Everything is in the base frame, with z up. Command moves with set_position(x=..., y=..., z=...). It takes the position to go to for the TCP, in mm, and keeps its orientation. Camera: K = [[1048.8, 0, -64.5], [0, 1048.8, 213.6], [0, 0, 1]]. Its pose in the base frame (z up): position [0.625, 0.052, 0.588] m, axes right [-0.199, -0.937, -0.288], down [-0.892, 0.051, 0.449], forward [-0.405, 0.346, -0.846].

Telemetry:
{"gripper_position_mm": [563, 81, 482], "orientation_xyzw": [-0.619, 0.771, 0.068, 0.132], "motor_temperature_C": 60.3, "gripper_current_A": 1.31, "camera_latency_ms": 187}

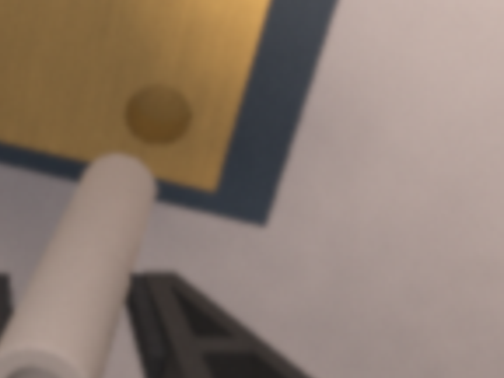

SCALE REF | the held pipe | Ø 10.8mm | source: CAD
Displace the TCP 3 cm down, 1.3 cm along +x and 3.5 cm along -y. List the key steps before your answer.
Now at [563, 81, 482]
Move by [13, -35, -30]
x: 563 + 13 = 576
y: 81 - 35 = 46
z: 482 - 30 = 452
=> set_position(x=576, y=46, z=452)
